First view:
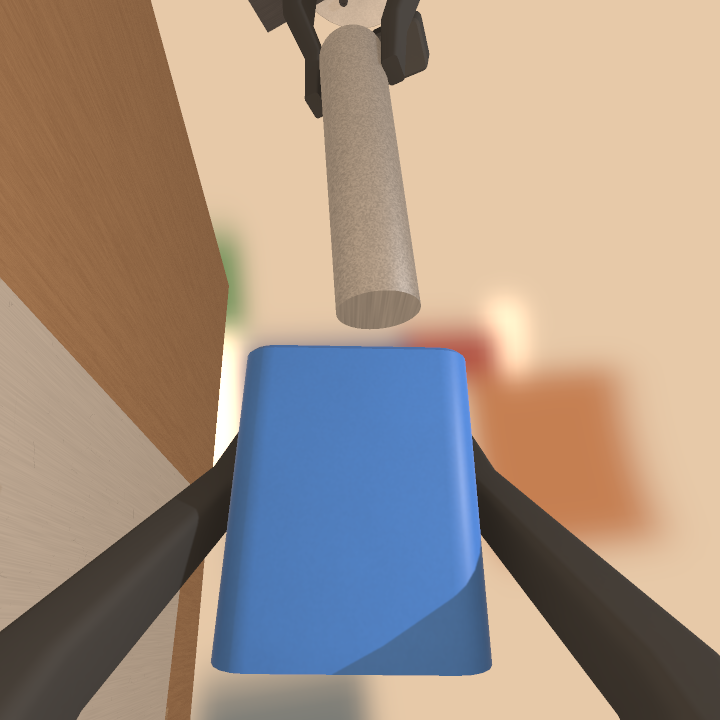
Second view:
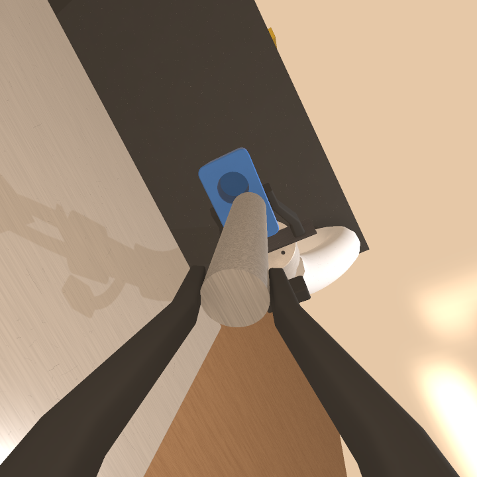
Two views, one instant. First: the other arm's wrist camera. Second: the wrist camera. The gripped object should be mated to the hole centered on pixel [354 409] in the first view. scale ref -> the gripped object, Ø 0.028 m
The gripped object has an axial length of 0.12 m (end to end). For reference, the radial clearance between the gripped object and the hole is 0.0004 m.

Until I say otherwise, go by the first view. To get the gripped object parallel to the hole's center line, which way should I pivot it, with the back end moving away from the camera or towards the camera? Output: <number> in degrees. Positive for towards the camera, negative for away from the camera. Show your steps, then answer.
Leading end at (378, 311)
50 mm back along its center line: (365, 190)
If it were straight, that would be at (377, 192)
The difference has a component of 2.6 px towards the camera
At about 2.02 px/mm, that's 2.6 / 2.02 = 1.3 mm
Its back end leans asin(1.3 / 50) = 1° that way, so its leading end points away from the camera
So: -1

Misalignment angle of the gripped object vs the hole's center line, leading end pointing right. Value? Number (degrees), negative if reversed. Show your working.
Leading end at (378, 311)
50 mm back along its center line: (365, 190)
If it were straight, that would be at (377, 192)
The difference has a component of 12.2 px left
At about 2.68 px/mm, that's 12.2 / 2.68 = 4.6 mm
Its back end leans asin(4.6 / 50) = 5° that way, so its leading end points right
So: +5

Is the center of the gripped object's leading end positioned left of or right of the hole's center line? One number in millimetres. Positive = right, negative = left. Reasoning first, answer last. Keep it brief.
Leading end at (378, 311), hole at (354, 409)
Gap along the axis ≈ 29.1 mm
Pushed straight in, it lands at (378, 397)
Its miss has a component of 24.1 px right
Scale that way ≈ 3.1 px/mm
Offset = 24.1 / 3.1 = 7.8 mm
So: +7.8

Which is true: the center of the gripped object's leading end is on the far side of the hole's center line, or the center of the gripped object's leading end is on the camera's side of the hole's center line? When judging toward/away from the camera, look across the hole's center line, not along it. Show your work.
Leading end at (378, 311), hole at (354, 409)
Gap along the axis ≈ 29.1 mm
Pushed straight in, it lands at (378, 397)
Its miss has a component of 13.0 px towards the camera
Scale that way ≈ 0.8 px/mm
Offset = 13.0 / 0.8 = 16.2 mm
So: Camera's side
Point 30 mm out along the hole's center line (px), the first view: (356, 330)
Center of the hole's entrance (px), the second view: (233, 188)
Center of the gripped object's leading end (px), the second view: (248, 209)
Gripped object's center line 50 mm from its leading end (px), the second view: (245, 232)
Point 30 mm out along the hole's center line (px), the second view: (232, 194)
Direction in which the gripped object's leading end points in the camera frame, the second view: [0.08, -0.40, 0.91]
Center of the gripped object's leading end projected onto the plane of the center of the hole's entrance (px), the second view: (247, 201)

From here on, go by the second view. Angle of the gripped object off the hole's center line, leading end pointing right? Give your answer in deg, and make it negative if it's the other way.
+4
